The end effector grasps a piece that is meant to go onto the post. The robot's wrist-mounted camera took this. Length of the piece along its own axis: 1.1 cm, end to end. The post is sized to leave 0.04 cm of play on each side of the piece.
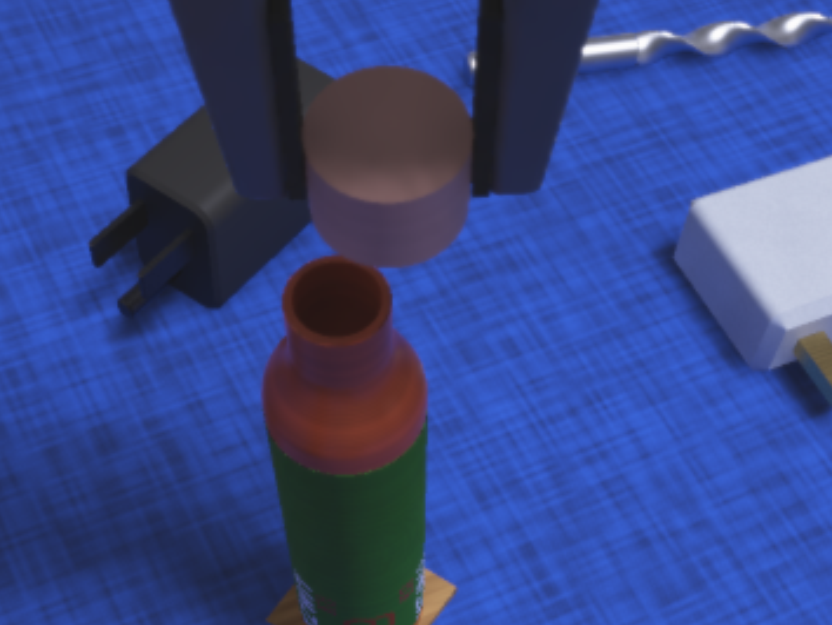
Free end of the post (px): [336, 299]
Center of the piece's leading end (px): [389, 203]
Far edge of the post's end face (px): [335, 253]
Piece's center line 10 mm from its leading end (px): [387, 139]
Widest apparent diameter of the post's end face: 111 px
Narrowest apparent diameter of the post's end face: 91 px
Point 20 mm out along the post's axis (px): [327, 186]
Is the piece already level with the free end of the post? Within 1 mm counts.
No
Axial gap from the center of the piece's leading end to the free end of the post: 18.1 mm
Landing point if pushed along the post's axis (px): [391, 303]
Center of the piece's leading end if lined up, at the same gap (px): [328, 198]
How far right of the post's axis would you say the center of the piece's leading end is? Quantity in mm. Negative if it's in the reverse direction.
+6.8
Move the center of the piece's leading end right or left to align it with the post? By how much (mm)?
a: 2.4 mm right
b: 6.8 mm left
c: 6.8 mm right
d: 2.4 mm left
b
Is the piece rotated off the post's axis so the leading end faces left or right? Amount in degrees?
0 degrees
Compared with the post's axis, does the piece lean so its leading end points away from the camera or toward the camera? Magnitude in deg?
1 degree away
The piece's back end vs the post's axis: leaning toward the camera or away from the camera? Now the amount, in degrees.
1 degree toward
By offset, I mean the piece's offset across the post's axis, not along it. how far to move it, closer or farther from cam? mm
farther, 1.0 mm
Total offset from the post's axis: 6.9 mm
